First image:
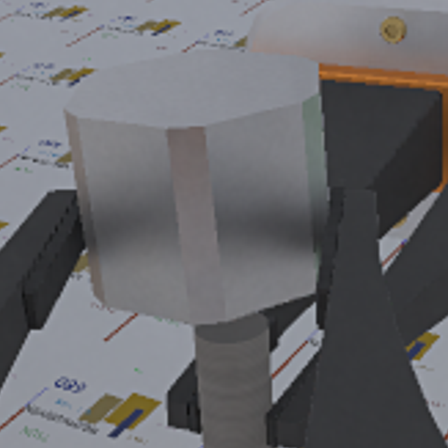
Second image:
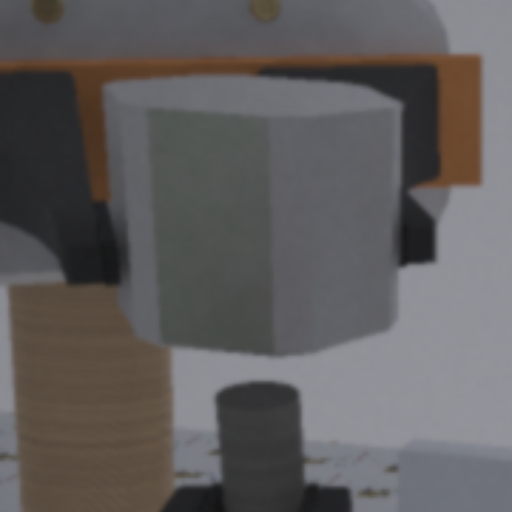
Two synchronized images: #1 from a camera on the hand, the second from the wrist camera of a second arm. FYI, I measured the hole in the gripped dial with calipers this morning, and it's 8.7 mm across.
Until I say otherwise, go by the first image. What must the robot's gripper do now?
Tilt the gripped dial's tail end 2 degrees right, pivoting on its leading end. Shift the gripped dial 1.0 mm right and 1.2 mm farther from the camera. Then slide it straight on.
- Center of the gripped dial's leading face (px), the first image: [217, 267]
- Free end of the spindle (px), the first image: [231, 325]
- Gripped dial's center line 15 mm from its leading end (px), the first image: [202, 138]
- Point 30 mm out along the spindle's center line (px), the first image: [213, 68]
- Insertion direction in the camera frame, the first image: [0.00, 0.92, 0.39]
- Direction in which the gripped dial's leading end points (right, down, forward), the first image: [0.04, 0.92, 0.39]
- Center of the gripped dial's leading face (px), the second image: [258, 314]
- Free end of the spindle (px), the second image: [257, 395]
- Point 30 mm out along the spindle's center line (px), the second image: [235, 80]
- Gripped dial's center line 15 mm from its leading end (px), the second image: [254, 158]
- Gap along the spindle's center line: 7.8 mm
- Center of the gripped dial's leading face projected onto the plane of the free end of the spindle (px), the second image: [263, 390]
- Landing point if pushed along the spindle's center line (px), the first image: [222, 331]
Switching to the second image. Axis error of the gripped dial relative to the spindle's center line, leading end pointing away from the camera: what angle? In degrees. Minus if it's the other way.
0
